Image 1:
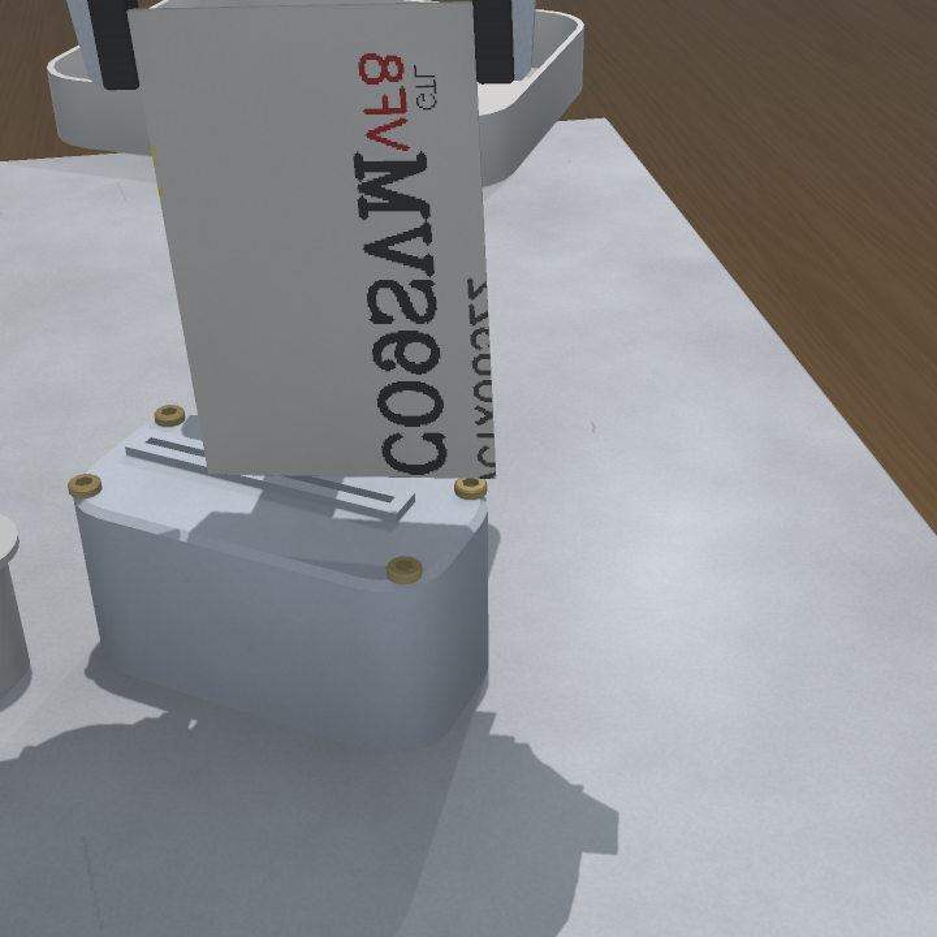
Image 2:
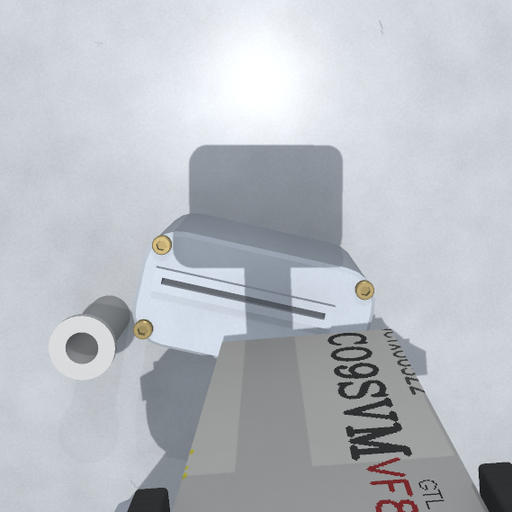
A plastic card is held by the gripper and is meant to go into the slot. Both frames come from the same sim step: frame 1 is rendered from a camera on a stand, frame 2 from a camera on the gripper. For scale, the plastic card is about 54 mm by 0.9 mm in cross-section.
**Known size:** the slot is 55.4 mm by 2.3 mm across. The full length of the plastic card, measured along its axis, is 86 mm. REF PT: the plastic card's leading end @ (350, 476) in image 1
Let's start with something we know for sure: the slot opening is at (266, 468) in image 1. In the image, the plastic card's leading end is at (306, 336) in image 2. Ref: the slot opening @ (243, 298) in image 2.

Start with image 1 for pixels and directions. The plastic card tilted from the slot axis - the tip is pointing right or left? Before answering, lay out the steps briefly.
Tip at (350, 476)
50 mm back along its center line: (322, 224)
If it were straight, that would be at (334, 224)
The difference has a component of 12.0 px left
At about 6.02 px/mm, that's 12.0 / 6.02 = 2.0 mm
Its back end leans asin(2.0 / 50) = 2° that way, so its tip points right
Answer: right
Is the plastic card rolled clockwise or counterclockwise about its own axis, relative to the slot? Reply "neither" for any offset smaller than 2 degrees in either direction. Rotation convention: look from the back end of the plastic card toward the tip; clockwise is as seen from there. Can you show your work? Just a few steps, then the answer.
Across its tip, its midline runs from (216, 474) to (488, 477)
Matched to the slot, that would run from (233, 451) to (477, 502)
So it's rolled about 18° counterclockwise
Answer: counterclockwise
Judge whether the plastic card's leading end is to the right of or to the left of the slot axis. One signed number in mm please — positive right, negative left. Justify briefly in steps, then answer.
Tip at (350, 476), slot at (266, 468)
Gap along the axis ≈ 7.0 mm
Pushed straight in, it lands at (352, 507)
Its miss has a component of 83.3 px right
Scale that way ≈ 5.25 px/mm
Offset = 83.3 / 5.25 = 15.9 mm
Answer: 15.9
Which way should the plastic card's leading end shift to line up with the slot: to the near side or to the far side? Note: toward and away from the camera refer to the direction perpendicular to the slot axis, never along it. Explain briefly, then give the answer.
Image 1: tip at (350, 476), slot at (266, 468)
Image 2: tip at (306, 336), slot at (243, 298)
Let g be the gap along the axis, d the offset away from image 1's camera, and s the offset to the right in image 1
s ≈ 15.9 mm
In image 1 it looks -2.9 mm out along the axis: 0.85 g + 0.53 d - 0.02 s = -2.9
In image 2 it looks 9.3 mm out along the axis: 0.32 g - 0.85 d - 0.41 s = 9.3
Solving: g = 6.9 mm, d = -16.0 mm
Answer: far side
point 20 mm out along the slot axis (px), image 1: (257, 379)
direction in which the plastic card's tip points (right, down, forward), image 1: [0.05, 0.84, 0.54]
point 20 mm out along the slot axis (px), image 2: (241, 321)
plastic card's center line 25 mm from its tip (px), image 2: (310, 373)
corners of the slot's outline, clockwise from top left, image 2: (162, 277), (325, 313), (323, 319), (161, 284)
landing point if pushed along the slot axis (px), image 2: (304, 328)
